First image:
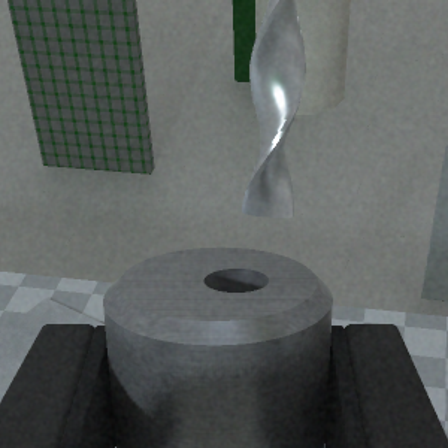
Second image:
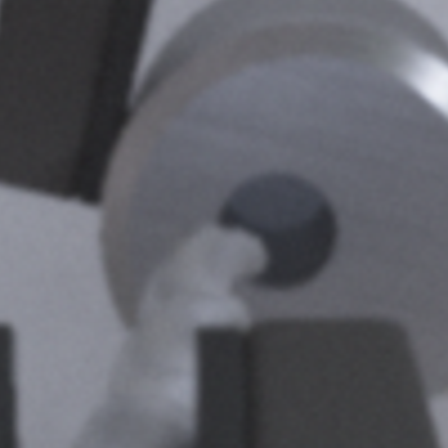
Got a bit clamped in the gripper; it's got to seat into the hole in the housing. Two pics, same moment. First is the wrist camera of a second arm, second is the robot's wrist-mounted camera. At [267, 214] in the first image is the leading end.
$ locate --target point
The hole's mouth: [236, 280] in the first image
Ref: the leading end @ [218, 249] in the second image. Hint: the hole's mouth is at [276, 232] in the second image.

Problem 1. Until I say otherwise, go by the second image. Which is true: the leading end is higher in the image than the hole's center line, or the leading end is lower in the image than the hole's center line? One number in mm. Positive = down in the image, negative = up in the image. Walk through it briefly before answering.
Leading end at [218, 249], hole at [276, 232]
Gap along the axis ≈ 7.8 mm
Pushed straight in, it lands at [221, 222]
Its miss has a component of 9.2 px up in the image
Scale that way ≈ 15.79 px/mm
Offset = 9.2 / 15.79 = 0.6 mm
=> -0.6

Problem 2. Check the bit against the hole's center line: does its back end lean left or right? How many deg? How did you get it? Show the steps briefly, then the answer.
Leading end at [218, 249]
30 mm back along its center line: [167, 386]
If it were straight, that would be at [204, 385]
The difference has a component of 36.8 px left
At about 21.0 px/mm, that's 36.8 / 21.0 = 1.8 mm
Its back end leans asin(1.8 / 30) = 3° that way, so its leading end points right
=> 3° left
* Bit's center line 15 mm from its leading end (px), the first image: [277, 71]
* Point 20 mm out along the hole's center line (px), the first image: [235, 99]
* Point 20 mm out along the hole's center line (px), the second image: [277, 309]
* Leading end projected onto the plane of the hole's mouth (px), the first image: [266, 279]
